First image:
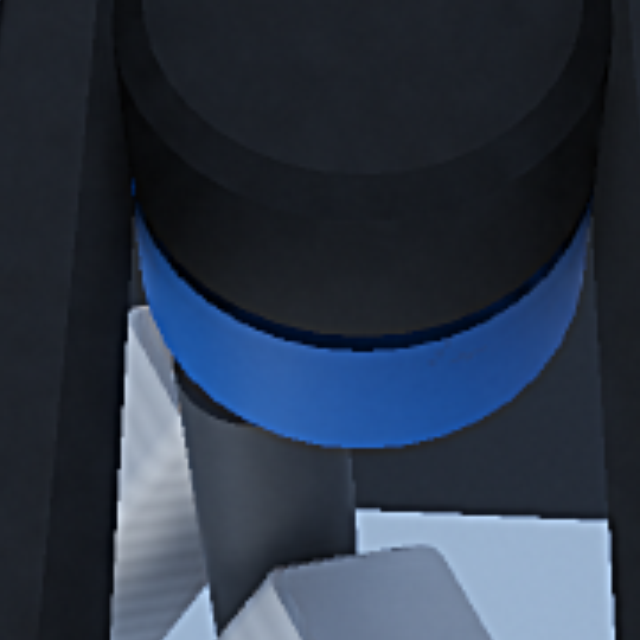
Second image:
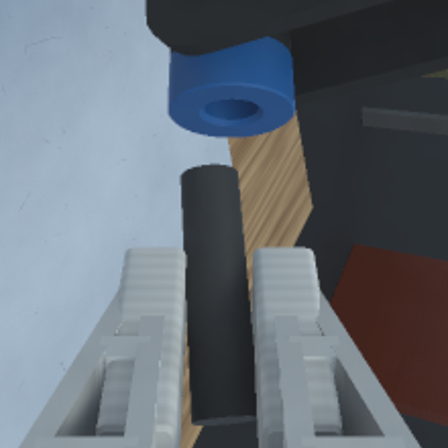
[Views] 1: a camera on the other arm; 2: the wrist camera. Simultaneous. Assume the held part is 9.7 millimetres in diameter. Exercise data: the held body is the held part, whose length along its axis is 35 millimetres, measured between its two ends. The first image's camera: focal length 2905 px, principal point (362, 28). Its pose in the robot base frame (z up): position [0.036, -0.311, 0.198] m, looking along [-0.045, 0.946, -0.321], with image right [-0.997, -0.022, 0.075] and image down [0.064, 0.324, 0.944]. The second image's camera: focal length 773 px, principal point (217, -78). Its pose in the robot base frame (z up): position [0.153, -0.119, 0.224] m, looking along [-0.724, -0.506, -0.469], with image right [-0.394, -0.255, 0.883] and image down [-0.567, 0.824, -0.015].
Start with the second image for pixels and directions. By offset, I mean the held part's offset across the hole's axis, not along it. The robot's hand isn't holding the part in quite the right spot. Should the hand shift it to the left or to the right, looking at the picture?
It should shift it to the right.
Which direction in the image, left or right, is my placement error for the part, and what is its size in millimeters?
Left, 3.9 mm
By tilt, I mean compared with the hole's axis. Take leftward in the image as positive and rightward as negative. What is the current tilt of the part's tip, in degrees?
4°
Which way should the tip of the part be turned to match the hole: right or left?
Right
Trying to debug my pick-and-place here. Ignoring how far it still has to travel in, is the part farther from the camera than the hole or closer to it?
Closer
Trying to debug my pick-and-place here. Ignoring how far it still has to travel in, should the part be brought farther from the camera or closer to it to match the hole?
Farther
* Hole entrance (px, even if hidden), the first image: (362, 252)
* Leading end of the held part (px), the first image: (257, 351)
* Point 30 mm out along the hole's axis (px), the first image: (362, 502)
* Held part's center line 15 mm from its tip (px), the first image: (273, 484)
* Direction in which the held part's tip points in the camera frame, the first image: [-0.04, -0.62, -0.78]
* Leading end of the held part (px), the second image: (209, 175)
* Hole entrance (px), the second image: (231, 113)
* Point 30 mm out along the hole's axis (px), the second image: (233, 290)
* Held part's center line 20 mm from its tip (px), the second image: (218, 305)
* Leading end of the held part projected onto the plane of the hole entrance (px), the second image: (209, 102)
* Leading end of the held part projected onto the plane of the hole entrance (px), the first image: (249, 232)
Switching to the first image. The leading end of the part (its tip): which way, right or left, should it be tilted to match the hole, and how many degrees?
Right, 2°
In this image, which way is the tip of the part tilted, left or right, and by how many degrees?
Left, 2 degrees
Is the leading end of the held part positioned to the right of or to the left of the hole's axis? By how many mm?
5.9 mm left
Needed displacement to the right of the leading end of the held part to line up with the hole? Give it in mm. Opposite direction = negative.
5.9
